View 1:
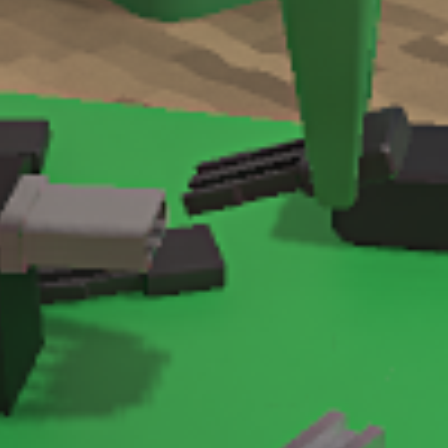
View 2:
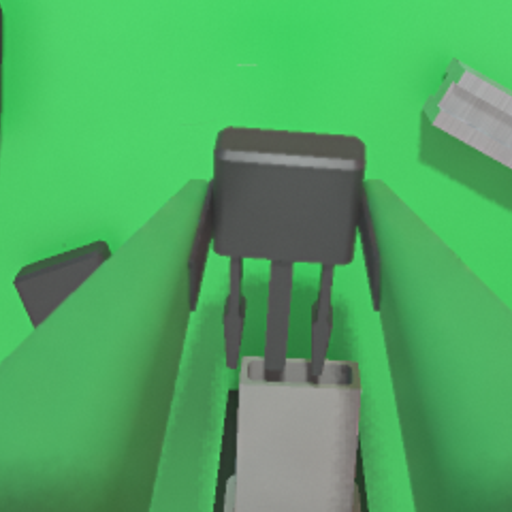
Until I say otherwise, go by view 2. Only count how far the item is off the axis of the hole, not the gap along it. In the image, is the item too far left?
Yes
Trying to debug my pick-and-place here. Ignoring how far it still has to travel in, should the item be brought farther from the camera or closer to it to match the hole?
Farther
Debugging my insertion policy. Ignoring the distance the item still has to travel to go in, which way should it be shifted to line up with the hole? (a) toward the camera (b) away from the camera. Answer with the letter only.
b
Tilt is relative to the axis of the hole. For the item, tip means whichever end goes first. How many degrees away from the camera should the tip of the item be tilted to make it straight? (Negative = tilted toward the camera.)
-18°
